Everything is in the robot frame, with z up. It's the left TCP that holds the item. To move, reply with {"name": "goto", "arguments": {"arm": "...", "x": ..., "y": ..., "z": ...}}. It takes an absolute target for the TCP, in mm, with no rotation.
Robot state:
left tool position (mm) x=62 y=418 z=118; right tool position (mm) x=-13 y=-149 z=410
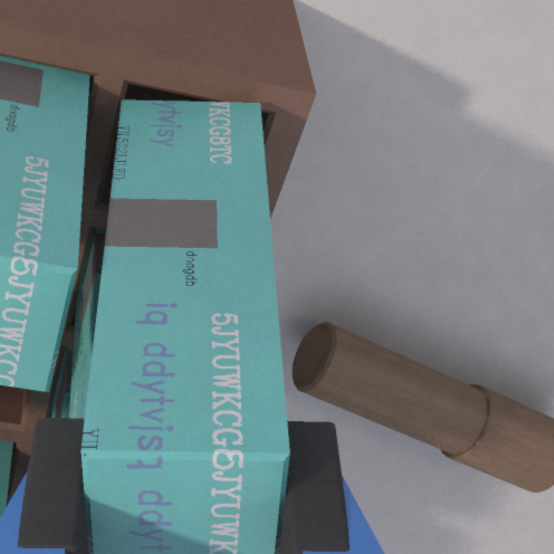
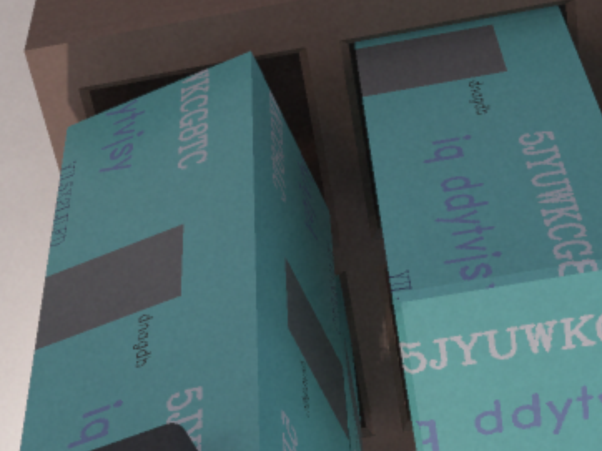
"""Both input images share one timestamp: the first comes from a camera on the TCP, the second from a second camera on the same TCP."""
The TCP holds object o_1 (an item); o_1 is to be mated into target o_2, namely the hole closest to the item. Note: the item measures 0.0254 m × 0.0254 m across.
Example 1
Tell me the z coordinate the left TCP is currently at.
118
